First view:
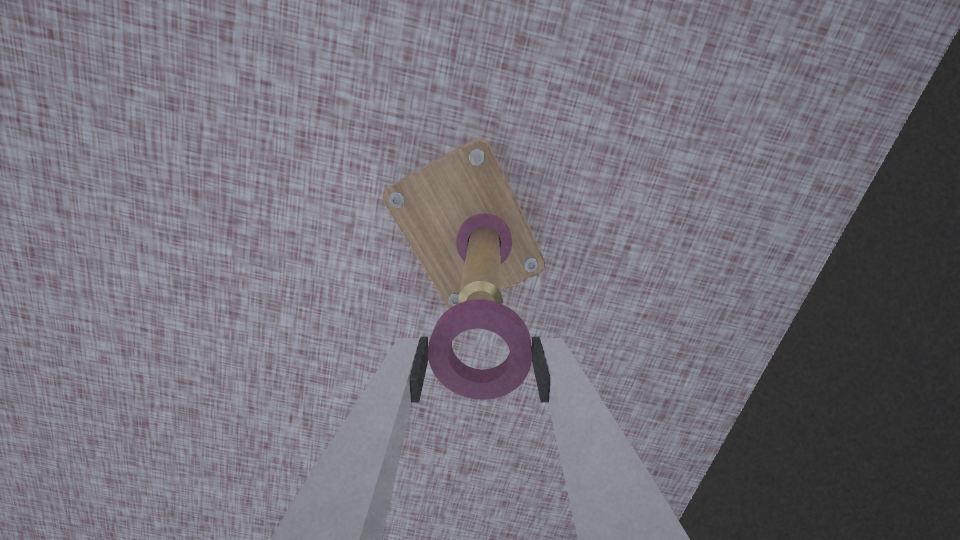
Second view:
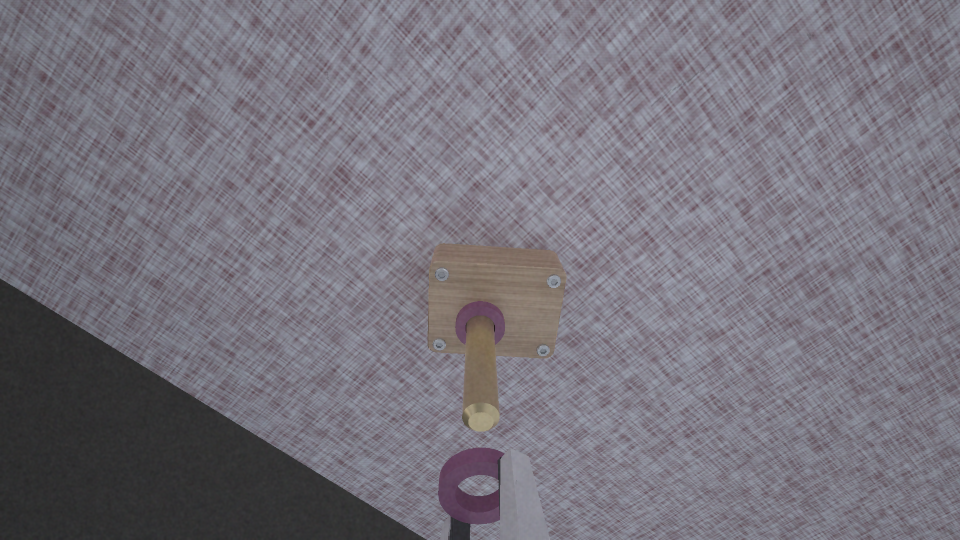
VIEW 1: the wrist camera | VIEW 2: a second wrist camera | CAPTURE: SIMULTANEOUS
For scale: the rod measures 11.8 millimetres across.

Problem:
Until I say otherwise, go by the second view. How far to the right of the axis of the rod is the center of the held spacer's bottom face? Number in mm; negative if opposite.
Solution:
-0.4
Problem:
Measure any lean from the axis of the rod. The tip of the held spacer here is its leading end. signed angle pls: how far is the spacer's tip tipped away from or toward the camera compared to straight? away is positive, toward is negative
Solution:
+3°
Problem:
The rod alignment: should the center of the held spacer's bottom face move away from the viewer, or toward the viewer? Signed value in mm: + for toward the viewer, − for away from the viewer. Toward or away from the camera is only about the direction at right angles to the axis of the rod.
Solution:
0.5
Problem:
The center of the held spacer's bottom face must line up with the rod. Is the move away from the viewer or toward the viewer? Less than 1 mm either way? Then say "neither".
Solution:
neither
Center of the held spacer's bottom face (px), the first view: (481, 344)
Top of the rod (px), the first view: (480, 304)
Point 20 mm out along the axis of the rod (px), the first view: (478, 344)
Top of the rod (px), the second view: (480, 422)
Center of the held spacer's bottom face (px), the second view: (479, 478)
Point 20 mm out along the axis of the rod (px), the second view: (481, 477)
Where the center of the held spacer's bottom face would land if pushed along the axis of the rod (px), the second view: (479, 423)
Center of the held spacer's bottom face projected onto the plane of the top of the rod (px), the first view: (483, 304)
